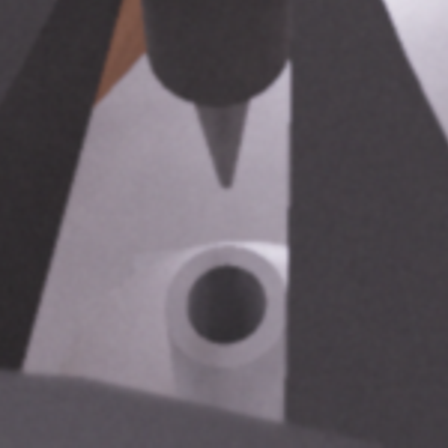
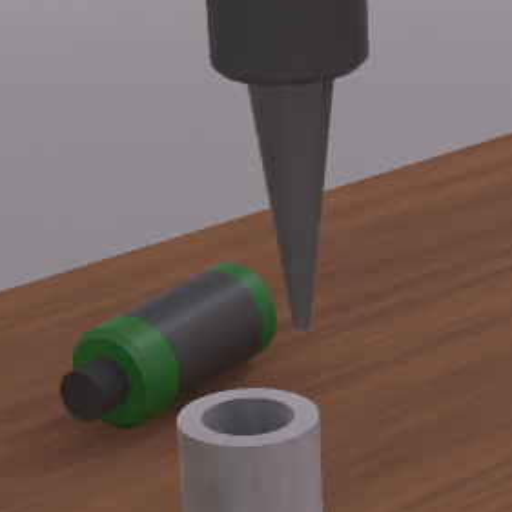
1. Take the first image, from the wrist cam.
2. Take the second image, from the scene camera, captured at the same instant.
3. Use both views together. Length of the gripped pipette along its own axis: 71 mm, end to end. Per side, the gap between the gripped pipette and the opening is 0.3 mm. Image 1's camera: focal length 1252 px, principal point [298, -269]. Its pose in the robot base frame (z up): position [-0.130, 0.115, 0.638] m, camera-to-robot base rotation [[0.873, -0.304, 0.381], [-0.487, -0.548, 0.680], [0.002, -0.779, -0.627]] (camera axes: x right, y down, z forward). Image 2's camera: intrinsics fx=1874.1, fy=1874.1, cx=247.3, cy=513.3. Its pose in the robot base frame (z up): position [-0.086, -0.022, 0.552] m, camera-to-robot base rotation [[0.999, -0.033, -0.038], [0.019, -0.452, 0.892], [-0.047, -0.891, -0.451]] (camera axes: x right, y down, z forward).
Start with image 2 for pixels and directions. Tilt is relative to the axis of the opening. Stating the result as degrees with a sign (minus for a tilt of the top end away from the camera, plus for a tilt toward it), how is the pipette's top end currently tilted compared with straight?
+2°

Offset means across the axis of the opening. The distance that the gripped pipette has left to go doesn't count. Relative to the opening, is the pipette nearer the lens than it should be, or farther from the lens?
Farther

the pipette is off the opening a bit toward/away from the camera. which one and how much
away, 14.1 mm

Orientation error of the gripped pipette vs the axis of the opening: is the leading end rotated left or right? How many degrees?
right, 1 deg
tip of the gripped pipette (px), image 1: [226, 182]
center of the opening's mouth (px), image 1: [226, 303]
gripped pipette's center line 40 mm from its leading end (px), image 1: [218, 29]
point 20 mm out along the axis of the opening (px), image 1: [221, 233]
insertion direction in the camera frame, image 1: [0.00, 0.78, 0.63]
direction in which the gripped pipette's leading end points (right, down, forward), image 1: [-0.01, 0.75, 0.66]
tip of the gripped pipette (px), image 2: [301, 327]
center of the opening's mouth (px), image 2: [247, 416]
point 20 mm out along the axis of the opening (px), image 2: [240, 270]
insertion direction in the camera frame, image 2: [0.05, 0.89, 0.45]
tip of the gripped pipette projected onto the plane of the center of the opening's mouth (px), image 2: [303, 371]
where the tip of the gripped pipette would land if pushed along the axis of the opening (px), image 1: [227, 204]
